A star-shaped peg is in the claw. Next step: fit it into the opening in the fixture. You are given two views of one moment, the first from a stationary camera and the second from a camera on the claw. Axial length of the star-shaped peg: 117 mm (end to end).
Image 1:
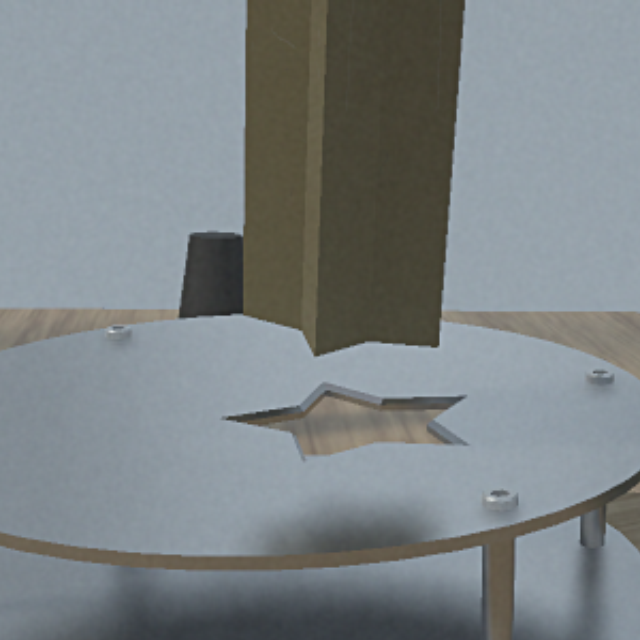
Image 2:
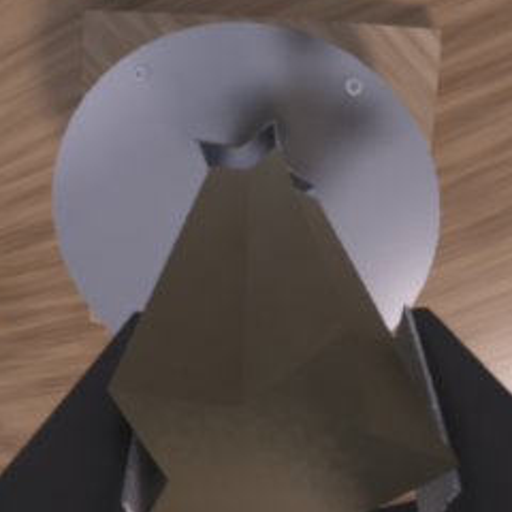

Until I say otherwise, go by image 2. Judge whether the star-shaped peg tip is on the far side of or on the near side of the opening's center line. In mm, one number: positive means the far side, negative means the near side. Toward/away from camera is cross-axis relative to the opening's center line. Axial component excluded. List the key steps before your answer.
Image 2: leading end at (258,200), opening at (248,183)
Image 1: leading end at (349,320), opening at (356,418)
Let g be the gap along the axis, d the offset away from image 2's camera, and s the offset to the right in image 2
s ≈ 4.6 mm
In image 2 it looks 3.7 mm out along the axis: 0.3 g + 0.95 d - 0.04 s = 3.7
In image 1 it looks 16.5 mm out along the axis: 0.95 g + 0.17 d - 0.25 s = 16.5
Solving: g = 18.9 mm, d = -1.9 mm
=> -1.9

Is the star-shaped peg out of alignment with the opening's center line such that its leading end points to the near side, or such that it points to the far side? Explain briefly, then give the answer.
Leading end at (258,200)
50 mm back along its center line: (262,254)
If it were straight, that would be at (239,274)
The difference has a component of 24.6 px to the near side
At about 4.25 px/mm, that's 24.6 / 4.25 = 5.8 mm
Its tail end leans asin(5.8 / 50) = 7° that way, so its leading end points to the far side
=> far side

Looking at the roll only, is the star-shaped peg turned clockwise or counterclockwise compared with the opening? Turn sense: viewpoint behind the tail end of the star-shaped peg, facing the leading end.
counterclockwise

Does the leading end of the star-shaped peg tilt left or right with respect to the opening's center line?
left

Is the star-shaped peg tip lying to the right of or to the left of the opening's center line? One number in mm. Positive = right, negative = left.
+4.6

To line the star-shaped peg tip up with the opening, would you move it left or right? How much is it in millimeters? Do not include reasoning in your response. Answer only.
left, 4.6 mm
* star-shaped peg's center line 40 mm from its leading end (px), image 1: (361,77)
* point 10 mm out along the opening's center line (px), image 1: (356,363)
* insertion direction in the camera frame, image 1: [-0.01, 0.93, 0.36]
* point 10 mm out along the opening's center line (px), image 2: (245,192)
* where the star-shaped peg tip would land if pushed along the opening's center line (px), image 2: (263,182)
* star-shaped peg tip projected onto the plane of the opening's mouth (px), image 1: (351,427)

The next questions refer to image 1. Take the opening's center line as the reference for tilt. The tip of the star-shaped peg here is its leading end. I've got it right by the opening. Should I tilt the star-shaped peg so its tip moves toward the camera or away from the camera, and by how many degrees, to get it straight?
Tip toward the camera, 7°

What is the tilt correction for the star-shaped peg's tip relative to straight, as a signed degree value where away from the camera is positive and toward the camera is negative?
-7°

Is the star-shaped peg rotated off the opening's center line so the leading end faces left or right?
left

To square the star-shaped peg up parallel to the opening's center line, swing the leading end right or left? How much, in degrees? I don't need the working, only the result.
right, 3°
